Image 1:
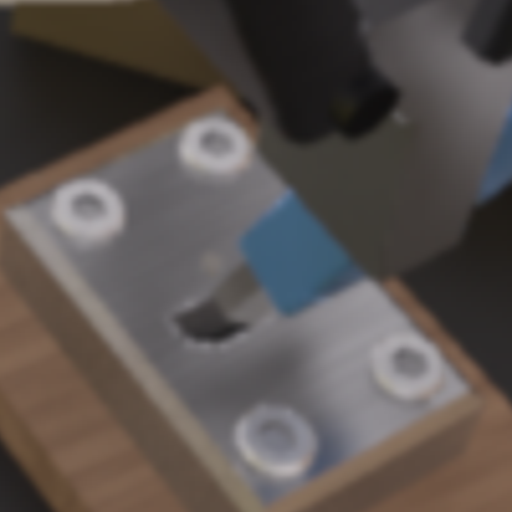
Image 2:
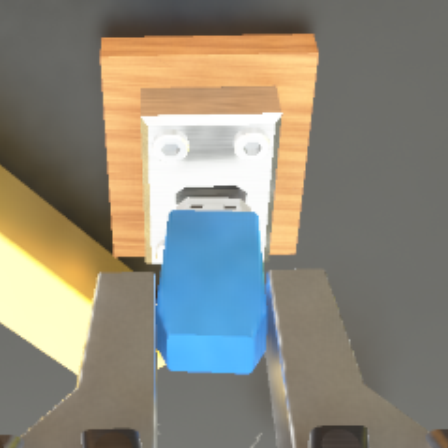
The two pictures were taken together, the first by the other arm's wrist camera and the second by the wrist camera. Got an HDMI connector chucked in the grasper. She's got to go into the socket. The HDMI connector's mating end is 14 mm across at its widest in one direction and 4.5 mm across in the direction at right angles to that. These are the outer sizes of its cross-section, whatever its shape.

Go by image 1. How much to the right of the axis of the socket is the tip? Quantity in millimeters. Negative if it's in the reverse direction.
2.7
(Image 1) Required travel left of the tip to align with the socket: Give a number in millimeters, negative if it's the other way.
2.7
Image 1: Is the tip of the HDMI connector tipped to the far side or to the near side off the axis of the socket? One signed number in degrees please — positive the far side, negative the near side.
8.3
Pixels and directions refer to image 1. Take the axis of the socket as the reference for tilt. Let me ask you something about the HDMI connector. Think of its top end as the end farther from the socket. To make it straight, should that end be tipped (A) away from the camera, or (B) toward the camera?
A
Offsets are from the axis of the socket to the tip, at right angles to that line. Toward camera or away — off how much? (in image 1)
2.1 mm toward the camera.
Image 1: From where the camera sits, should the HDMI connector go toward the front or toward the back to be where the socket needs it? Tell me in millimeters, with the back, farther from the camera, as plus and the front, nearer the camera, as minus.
+2.1 mm
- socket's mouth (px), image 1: [245, 304]
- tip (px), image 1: [282, 284]
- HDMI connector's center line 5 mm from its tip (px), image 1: [306, 264]
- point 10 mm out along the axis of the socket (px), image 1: [264, 240]
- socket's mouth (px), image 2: [211, 194]
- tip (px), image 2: [213, 208]
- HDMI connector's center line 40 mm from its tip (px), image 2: [210, 326]
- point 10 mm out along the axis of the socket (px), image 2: [213, 230]
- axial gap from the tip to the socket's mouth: 7.4 mm
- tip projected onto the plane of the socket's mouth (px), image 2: [211, 181]
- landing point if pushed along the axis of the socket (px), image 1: [268, 331]
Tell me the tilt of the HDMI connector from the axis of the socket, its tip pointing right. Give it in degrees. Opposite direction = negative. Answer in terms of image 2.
2.7
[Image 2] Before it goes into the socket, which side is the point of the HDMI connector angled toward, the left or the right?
It's angled toward the right.
